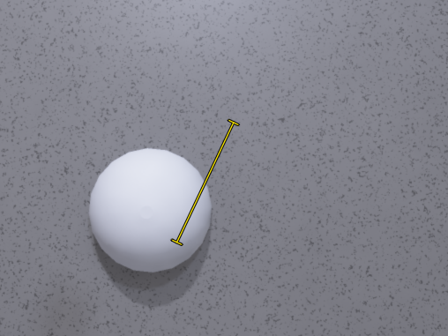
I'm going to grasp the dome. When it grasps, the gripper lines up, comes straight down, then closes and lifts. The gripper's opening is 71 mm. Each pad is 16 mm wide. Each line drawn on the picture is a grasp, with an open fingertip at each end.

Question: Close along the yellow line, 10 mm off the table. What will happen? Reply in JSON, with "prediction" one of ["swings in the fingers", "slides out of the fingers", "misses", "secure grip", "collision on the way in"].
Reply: {"prediction": "collision on the way in"}
